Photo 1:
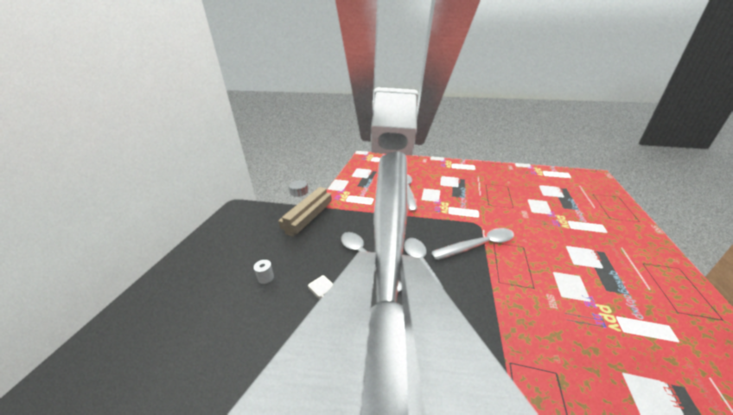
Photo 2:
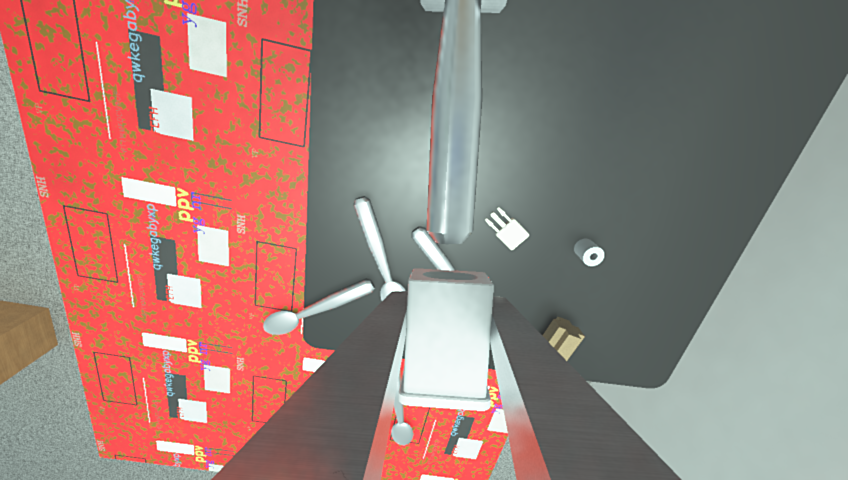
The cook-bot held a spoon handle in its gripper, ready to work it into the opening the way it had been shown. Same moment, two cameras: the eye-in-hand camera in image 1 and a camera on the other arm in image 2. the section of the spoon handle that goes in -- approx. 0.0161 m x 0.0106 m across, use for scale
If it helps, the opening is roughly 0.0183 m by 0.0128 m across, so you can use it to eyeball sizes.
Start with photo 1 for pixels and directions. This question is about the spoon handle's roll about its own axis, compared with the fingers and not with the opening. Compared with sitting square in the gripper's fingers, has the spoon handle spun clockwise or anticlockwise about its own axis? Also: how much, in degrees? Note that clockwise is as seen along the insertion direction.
Anticlockwise, 23°

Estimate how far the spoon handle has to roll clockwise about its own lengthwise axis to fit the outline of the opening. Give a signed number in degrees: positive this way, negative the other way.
23

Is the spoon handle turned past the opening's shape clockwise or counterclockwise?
counterclockwise

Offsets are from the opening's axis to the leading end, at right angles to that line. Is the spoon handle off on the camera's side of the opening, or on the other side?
the other side

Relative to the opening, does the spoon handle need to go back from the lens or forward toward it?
Forward toward the lens, 2 mm.

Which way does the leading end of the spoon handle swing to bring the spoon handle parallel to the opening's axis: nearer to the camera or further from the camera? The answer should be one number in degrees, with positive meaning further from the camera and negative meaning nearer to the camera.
-6
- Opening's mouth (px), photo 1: (392, 141)
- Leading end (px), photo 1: (393, 156)
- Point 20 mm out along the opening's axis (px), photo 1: (391, 164)
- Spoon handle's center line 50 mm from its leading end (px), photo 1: (390, 220)
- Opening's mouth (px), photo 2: (450, 275)
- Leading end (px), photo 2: (449, 242)
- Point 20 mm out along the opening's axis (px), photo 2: (453, 215)
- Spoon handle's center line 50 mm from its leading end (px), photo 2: (458, 83)
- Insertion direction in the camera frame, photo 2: [-0.05, 0.99, 0.09]
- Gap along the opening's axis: 11 mm
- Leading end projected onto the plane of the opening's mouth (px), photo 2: (447, 274)
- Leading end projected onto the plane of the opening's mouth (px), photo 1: (393, 144)
